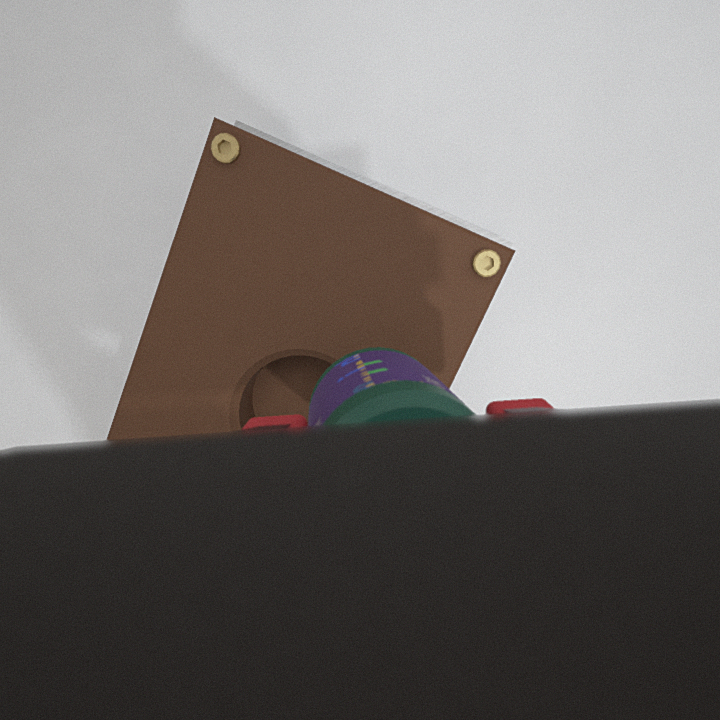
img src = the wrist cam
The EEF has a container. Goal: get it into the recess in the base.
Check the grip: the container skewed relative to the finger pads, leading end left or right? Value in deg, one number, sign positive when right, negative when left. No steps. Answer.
-9
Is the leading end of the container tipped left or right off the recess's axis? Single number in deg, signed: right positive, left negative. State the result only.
-8
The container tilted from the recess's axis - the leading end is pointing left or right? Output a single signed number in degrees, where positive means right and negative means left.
-8
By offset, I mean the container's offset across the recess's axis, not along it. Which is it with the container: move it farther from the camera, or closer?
Move it farther from the camera, 11.2 mm.
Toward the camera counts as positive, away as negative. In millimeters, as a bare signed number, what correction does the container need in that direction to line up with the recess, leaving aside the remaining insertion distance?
-11.2
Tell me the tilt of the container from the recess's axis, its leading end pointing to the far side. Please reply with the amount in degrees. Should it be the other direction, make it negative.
3
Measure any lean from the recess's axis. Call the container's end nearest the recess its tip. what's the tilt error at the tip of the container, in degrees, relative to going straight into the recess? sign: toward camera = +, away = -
-3°
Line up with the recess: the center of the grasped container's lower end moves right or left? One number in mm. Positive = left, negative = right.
16.7
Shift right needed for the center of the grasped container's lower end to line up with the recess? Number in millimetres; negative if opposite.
-16.7
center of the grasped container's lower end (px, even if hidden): (374, 410)
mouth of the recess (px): (300, 419)
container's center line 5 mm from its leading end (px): (377, 417)
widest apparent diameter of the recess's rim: 128 px
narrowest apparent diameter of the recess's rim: 120 px
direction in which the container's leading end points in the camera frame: [-0.12, -0.19, 0.97]
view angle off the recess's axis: 21°
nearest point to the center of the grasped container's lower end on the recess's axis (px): (292, 434)
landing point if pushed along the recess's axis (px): (375, 397)
